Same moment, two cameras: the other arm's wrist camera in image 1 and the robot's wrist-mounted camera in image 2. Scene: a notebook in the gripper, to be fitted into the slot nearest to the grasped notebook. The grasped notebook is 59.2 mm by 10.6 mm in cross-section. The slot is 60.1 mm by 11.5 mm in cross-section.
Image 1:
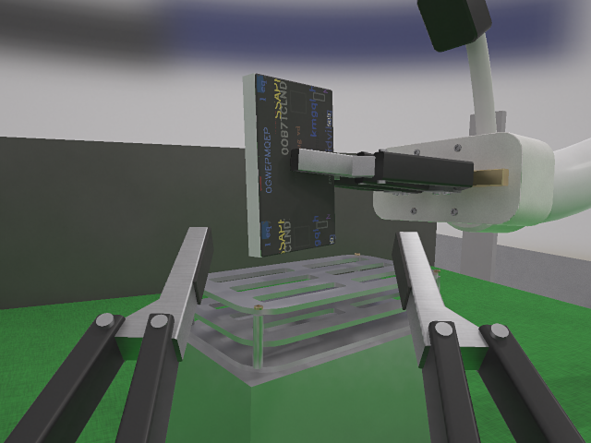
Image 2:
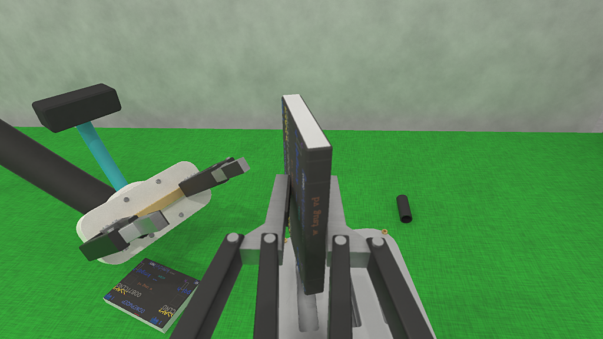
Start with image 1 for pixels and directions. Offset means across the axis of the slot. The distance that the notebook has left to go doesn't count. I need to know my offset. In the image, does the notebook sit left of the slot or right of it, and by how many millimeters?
Left of it, 4.2 mm
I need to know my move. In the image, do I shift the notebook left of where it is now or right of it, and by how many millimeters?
Right of it, 4.2 mm
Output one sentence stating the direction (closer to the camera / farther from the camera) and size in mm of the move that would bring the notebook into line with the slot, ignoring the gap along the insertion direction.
Move it 3.4 mm farther from the camera.
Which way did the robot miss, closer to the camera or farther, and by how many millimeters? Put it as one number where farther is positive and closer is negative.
-3.4 mm
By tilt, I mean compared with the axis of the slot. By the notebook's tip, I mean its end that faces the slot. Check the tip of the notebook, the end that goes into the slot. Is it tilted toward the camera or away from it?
Toward the camera
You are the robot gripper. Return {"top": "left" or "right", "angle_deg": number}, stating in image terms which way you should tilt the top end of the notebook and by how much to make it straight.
{"top": "right", "angle_deg": 3}
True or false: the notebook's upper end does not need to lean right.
false
